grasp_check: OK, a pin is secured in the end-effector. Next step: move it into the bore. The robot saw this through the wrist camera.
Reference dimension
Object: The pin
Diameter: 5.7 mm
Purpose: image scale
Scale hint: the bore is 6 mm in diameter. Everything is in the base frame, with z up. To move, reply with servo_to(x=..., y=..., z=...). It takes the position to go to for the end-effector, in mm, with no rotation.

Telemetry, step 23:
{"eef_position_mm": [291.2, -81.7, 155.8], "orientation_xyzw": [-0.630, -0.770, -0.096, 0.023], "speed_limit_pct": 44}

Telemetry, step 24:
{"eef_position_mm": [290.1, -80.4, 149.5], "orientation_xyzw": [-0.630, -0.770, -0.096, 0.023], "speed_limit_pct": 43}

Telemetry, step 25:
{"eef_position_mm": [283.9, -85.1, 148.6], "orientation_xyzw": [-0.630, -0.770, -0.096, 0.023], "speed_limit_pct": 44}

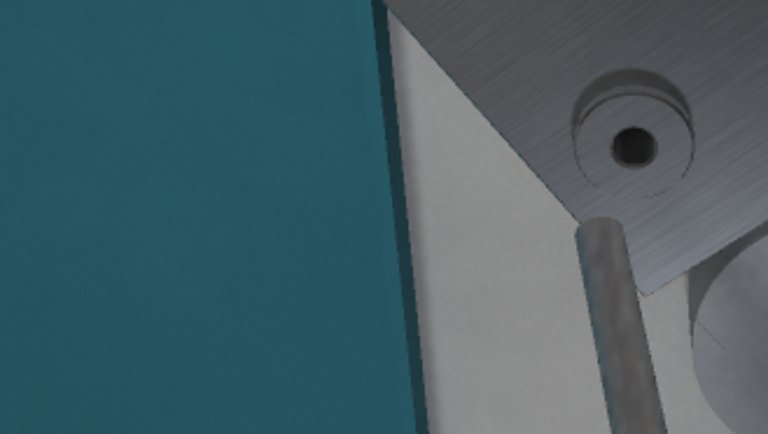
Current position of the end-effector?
[283.9, -85.1, 148.6]

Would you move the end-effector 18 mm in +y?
servo_to(x=283.9, y=-67.1, z=148.6)

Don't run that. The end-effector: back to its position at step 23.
servo_to(x=291.2, y=-81.7, z=155.8)

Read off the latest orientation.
[-0.630, -0.770, -0.096, 0.023]

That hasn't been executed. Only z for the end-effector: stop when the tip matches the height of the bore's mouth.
servo_to(x=283.9, y=-85.1, z=112.9)
